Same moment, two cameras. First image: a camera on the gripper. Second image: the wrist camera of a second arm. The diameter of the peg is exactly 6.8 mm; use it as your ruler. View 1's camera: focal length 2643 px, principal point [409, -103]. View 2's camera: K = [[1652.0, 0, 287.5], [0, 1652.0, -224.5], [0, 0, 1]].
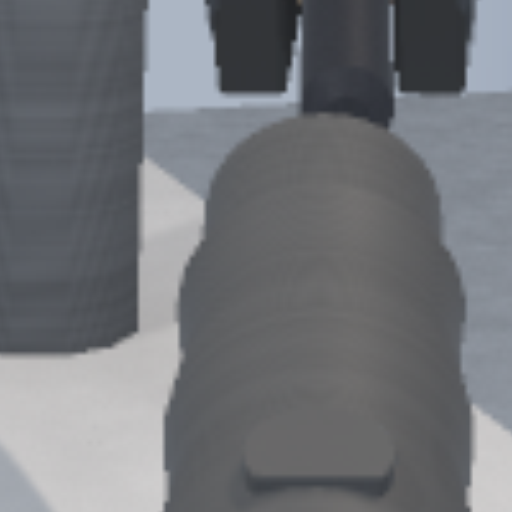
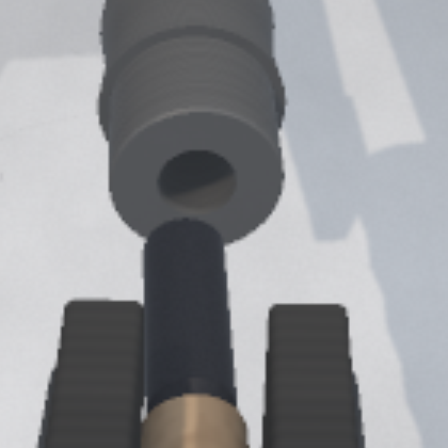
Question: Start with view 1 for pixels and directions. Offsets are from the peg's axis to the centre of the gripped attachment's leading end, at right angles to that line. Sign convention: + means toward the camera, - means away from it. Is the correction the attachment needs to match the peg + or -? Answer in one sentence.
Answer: The correction is +.
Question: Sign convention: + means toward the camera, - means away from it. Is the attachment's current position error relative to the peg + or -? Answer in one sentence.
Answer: The error is -.
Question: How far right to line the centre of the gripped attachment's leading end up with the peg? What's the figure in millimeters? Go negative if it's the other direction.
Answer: +1
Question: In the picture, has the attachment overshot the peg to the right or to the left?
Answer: It has overshot to the left.
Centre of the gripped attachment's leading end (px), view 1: [323, 216]
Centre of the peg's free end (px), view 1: [346, 119]
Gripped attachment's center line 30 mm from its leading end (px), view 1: [318, 485]
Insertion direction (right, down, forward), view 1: [-0.02, -0.40, 0.92]
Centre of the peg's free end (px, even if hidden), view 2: [183, 238]
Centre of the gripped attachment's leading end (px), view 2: [197, 182]
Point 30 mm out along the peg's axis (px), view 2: [173, 43]
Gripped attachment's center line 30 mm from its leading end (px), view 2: [186, 7]
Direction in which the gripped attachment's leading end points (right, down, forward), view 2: [0.09, 0.40, -0.91]
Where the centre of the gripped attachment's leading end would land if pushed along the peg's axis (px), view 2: [201, 256]
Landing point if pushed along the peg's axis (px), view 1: [324, 144]
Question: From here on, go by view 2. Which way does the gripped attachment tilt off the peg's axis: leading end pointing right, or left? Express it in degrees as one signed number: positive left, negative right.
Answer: 0
